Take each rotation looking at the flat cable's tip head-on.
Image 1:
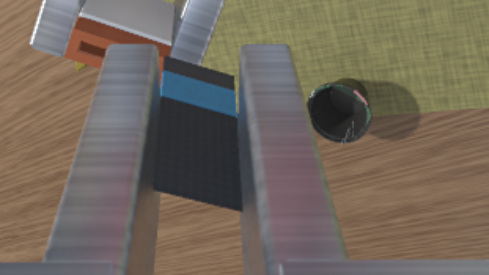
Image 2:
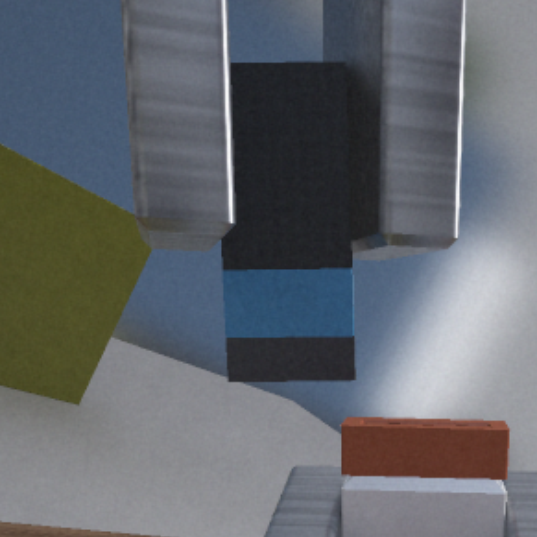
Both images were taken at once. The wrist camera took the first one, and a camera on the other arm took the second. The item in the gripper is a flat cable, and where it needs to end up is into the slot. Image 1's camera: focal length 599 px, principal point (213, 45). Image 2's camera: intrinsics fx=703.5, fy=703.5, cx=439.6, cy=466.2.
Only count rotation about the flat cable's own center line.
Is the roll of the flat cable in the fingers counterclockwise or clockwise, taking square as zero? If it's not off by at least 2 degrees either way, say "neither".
Counterclockwise
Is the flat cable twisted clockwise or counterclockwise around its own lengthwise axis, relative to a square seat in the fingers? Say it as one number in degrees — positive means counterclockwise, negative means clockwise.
20
